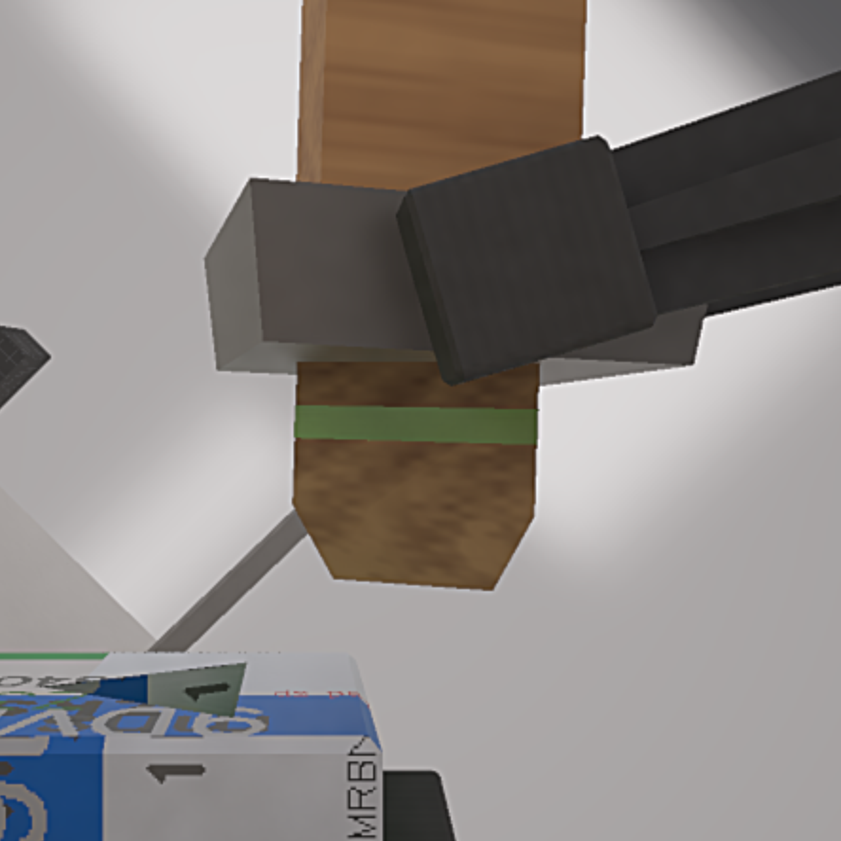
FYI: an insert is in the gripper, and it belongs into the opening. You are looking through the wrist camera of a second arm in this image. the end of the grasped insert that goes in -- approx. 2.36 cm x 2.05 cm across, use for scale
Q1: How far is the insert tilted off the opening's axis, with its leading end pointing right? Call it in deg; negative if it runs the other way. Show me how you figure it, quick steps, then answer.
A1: Leading end at [420, 579]
50 mm back along its center line: [436, 91]
If it were straight, that would be at [420, 91]
The difference has a component of 16.4 px right
At about 9.78 px/mm, that's 16.4 / 9.78 = 1.7 mm
Its rear end leans asin(1.7 / 50) = 2° that way, so its leading end points left
Final answer: -2

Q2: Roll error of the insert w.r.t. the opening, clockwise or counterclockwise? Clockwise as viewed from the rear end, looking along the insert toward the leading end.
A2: Counterclockwise

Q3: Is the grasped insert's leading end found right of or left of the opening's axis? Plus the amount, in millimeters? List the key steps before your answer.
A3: Leading end at [420, 579], opening at [173, 686]
Gap along the axis ≈ 10.9 mm
Pushed straight in, it lands at [420, 686]
Its miss has a component of 246.5 px right
Scale that way ≈ 9.78 px/mm
Offset = 246.5 / 9.78 = 25.2 mm
Final answer: 25.2 mm right
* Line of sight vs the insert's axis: 83 degrees
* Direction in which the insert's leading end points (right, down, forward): [-0.03, 1.00, 0.00]
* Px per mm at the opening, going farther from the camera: 2.6
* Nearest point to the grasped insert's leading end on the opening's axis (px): [173, 579]
